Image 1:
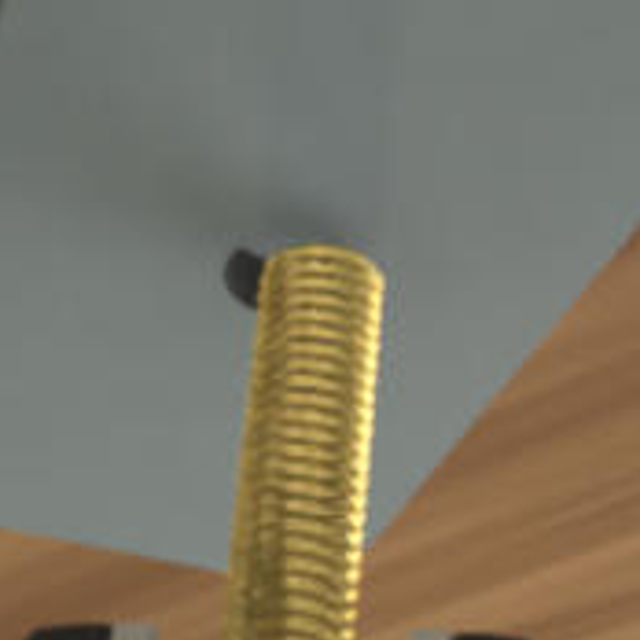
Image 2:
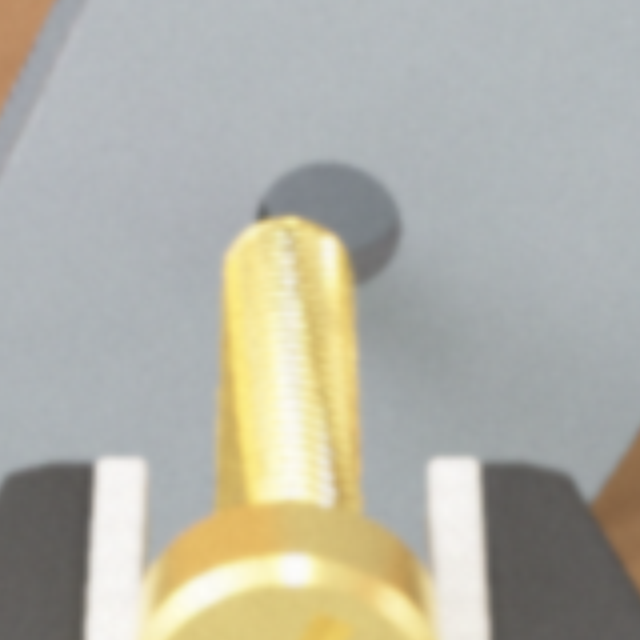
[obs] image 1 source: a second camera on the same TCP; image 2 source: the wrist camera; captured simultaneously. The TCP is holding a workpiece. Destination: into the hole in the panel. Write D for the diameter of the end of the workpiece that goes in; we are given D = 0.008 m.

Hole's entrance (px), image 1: (289, 277)
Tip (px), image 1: (322, 275)
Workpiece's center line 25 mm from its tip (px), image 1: (288, 612)
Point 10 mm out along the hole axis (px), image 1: (285, 397)
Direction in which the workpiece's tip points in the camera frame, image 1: [0.01, -0.82, 0.57]
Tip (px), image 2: (288, 272)
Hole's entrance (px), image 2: (328, 226)
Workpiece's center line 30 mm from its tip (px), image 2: (288, 539)
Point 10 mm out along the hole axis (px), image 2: (320, 308)
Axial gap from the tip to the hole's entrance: 1.7 mm
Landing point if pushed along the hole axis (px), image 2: (289, 258)
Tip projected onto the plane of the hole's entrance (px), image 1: (322, 255)

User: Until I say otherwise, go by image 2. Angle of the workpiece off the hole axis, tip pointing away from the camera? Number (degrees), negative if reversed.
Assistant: 3

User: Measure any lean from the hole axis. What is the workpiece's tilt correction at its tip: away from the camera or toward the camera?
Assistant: The tip needs 3° toward the camera.

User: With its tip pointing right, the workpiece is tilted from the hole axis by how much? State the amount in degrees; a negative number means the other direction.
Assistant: -3

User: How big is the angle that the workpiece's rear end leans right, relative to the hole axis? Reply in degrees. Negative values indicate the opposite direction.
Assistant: 3

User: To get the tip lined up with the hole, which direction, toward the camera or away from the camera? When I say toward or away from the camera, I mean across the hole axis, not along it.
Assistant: Toward

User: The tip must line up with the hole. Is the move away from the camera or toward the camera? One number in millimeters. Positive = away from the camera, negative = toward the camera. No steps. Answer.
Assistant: -2.6

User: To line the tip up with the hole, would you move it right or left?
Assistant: Right
